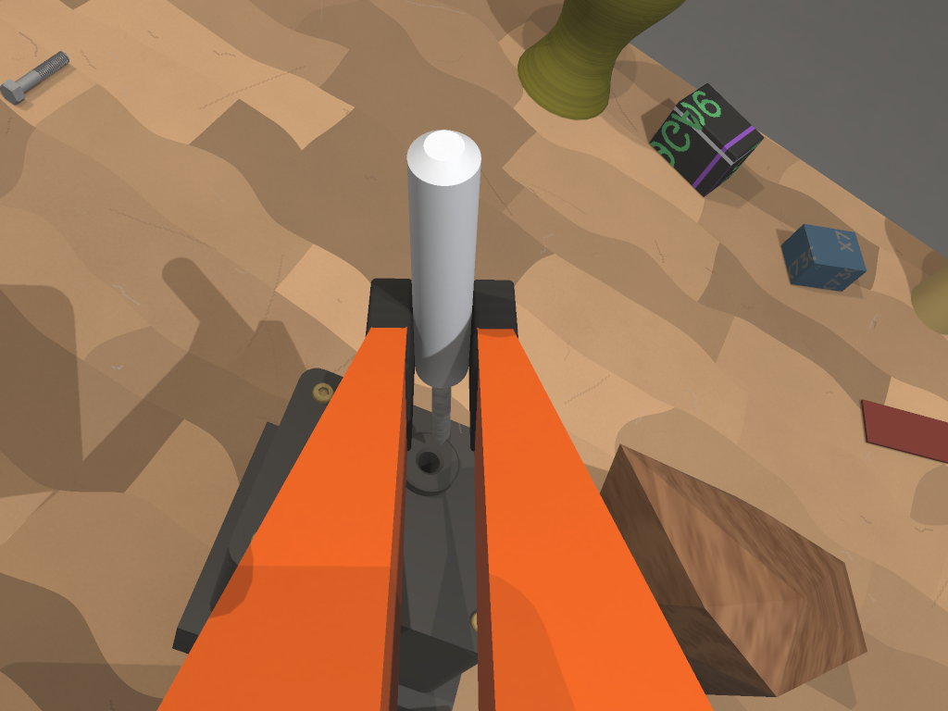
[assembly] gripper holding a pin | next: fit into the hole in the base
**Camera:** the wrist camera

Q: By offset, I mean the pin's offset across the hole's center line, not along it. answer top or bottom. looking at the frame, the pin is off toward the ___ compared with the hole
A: top
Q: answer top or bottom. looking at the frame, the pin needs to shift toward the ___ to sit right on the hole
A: bottom
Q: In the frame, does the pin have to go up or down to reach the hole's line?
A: It has to go down in the frame.
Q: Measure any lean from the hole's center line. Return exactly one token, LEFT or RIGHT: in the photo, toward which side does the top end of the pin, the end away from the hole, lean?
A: LEFT
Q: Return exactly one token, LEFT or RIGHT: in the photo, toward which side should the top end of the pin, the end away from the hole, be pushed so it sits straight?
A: RIGHT
